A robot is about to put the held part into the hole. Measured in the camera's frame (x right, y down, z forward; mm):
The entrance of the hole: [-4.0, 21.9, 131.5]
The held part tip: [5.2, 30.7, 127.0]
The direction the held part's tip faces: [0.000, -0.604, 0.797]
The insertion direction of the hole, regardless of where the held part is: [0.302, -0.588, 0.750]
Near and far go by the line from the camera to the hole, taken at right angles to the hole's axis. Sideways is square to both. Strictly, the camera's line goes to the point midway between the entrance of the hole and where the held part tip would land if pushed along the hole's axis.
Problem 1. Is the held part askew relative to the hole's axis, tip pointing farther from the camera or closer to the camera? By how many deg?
5 deg farther

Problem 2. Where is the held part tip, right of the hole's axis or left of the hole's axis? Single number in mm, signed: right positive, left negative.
12

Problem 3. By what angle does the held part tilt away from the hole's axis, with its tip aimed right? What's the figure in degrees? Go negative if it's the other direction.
-17

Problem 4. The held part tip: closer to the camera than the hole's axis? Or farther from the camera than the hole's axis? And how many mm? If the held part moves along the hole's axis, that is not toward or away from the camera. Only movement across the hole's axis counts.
1 mm farther
